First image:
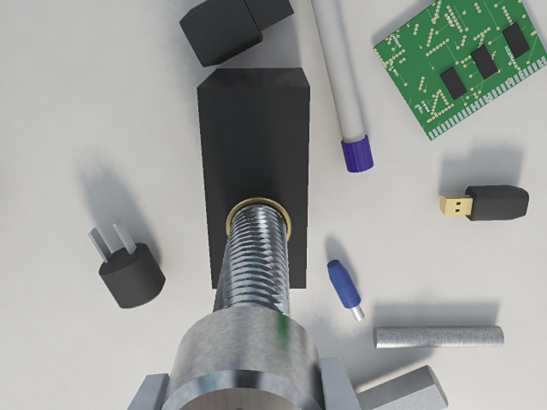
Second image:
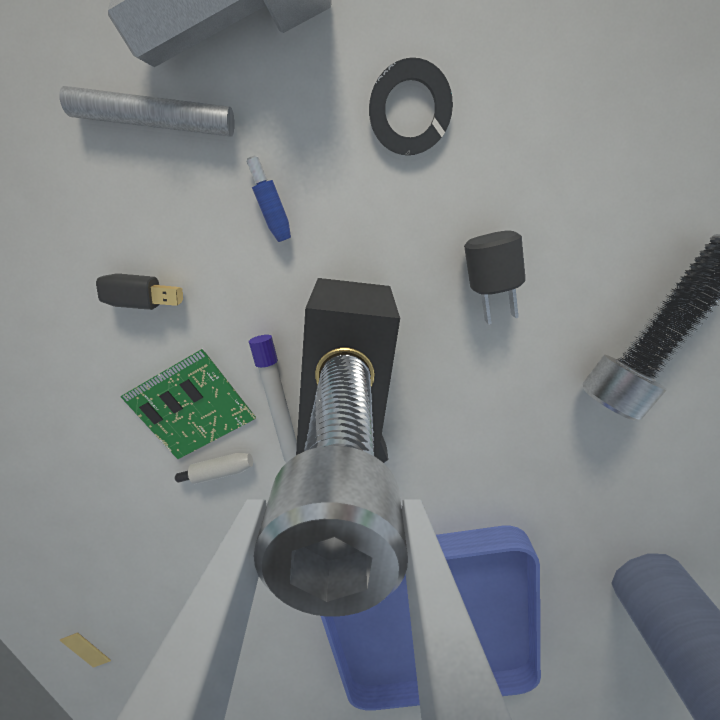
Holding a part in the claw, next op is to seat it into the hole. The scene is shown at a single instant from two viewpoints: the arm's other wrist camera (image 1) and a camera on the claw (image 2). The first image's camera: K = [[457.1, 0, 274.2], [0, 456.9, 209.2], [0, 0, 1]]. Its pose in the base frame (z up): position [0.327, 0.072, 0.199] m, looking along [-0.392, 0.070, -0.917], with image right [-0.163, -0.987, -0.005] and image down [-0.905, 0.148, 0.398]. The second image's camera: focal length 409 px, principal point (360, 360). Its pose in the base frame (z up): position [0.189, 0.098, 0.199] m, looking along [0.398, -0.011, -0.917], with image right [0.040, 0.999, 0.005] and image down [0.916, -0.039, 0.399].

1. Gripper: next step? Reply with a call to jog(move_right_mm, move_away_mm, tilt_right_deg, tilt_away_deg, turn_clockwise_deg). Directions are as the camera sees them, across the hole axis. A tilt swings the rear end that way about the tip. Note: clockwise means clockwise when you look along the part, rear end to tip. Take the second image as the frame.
jog(-0.2, -0.1, 0, 0, 0)
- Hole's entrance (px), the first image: (258, 228)
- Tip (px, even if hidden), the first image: (258, 228)
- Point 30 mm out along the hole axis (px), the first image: (254, 273)
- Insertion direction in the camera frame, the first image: [0.01, -0.40, 0.92]
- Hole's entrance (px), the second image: (344, 376)
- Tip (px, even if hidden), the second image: (345, 376)
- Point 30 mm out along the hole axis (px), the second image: (342, 416)
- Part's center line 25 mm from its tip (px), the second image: (342, 408)
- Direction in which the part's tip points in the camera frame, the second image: [0.00, -0.40, 0.92]
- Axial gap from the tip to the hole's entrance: 0 mm
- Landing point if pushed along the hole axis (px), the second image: (345, 376)
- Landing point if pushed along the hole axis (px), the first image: (258, 228)
